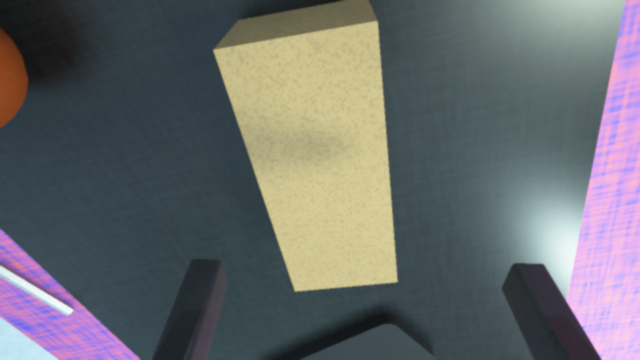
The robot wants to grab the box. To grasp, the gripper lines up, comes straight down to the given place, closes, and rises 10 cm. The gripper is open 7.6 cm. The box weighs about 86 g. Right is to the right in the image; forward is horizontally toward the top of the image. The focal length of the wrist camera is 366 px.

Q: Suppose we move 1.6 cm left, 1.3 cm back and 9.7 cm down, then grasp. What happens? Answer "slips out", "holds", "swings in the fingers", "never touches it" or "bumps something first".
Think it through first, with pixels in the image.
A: Open fingertips: (241, 137) and (391, 138)
Their height above the table: 1.2 cm
Way in: clear.
The fingers overlap it by 3.2 cm from their tips.
Width at the pads: 5.9 cm
Once gripped, the pads press on it about 10° from head-on.
Weight: about 86 g
Center of mass: (325, 164), 1.0 cm horizontally from the middle of where it's gripped
The pads can hold that.
Answer: holds

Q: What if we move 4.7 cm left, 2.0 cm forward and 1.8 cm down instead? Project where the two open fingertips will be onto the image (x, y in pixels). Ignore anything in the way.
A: (66, 173) and (333, 175)

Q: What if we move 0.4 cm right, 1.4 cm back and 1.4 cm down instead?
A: (254, 265) and (488, 268)

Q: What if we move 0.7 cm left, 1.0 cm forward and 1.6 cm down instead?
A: (208, 206) and (468, 208)

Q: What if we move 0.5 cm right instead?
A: (242, 272) and (523, 276)
